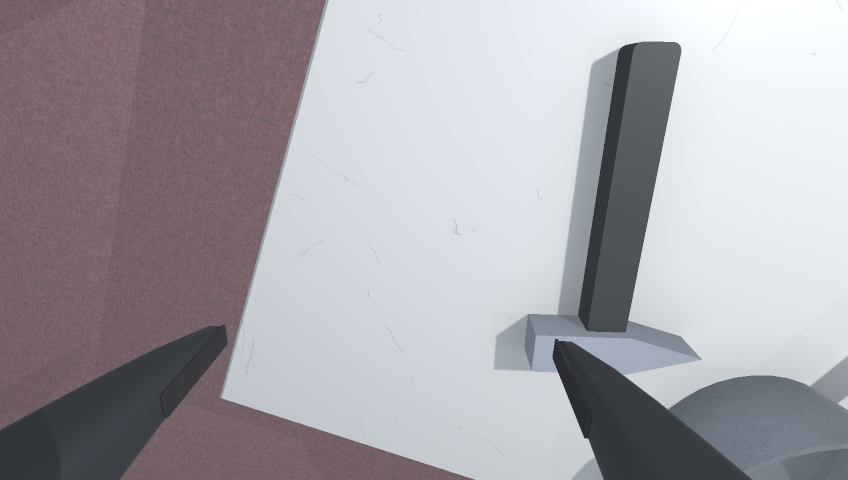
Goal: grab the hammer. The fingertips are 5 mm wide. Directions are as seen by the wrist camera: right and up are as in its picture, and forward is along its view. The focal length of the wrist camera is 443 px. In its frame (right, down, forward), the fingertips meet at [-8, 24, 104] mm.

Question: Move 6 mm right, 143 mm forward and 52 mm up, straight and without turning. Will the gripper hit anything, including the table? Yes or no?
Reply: No

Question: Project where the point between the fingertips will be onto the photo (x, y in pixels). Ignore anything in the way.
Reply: [419, 189]
